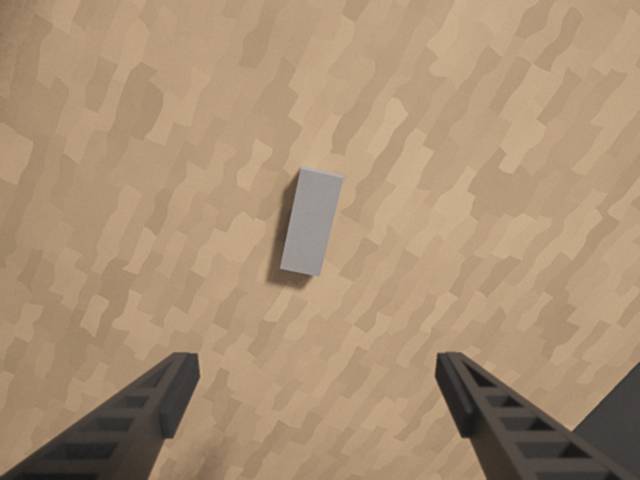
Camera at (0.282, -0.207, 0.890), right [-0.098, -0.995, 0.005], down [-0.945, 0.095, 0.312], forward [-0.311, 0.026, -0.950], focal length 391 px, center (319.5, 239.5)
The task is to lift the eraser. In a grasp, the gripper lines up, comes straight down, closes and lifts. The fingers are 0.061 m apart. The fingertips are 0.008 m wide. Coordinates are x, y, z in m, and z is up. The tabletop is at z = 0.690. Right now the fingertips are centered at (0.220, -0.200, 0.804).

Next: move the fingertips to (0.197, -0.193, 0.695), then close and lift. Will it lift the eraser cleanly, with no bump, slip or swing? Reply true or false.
false

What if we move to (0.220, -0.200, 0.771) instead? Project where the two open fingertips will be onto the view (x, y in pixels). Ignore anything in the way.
(227, 305) and (407, 305)

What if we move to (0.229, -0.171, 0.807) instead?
(70, 350) and (318, 350)

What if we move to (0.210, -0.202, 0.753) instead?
(246, 305) and (403, 305)

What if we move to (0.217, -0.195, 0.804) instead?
(182, 376) and (415, 376)

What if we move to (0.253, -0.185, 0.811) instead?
(90, 259) and (374, 259)

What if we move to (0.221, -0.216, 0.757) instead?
(276, 281) and (441, 281)

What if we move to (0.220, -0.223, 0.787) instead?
(292, 322) and (495, 322)
